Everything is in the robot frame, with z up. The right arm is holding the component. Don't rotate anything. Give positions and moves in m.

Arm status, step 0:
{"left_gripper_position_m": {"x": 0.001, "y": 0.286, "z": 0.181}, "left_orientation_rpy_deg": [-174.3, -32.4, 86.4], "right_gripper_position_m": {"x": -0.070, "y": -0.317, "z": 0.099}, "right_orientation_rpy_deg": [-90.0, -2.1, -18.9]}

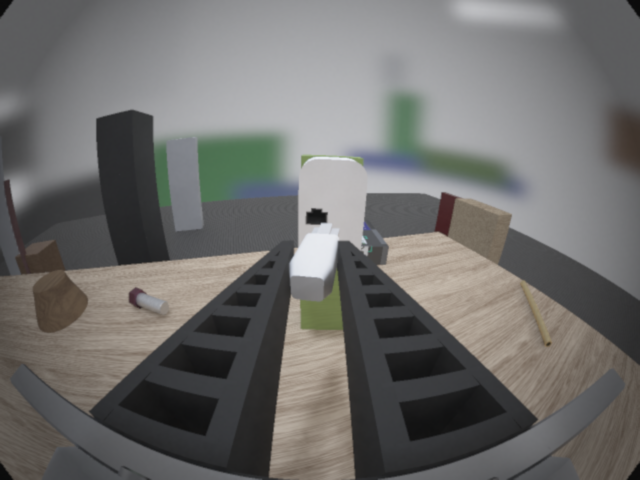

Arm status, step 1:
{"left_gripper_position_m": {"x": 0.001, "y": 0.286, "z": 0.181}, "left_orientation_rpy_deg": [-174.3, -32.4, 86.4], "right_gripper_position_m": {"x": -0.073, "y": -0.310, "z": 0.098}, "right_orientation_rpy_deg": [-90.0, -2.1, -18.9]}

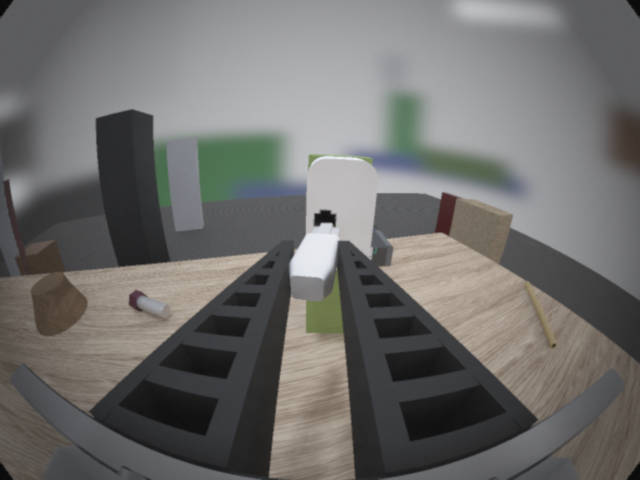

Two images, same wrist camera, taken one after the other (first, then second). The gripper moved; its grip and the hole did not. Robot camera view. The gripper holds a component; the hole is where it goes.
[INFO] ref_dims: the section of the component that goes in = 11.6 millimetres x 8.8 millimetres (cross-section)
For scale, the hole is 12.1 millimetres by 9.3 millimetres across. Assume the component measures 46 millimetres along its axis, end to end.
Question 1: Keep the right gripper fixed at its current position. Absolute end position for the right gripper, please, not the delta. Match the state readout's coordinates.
{"x": -0.073, "y": -0.310, "z": 0.098}

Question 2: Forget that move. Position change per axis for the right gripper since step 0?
{"x": -0.003, "y": 0.007, "z": -0.001}

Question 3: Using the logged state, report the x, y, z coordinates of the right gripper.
{"x": -0.073, "y": -0.310, "z": 0.098}
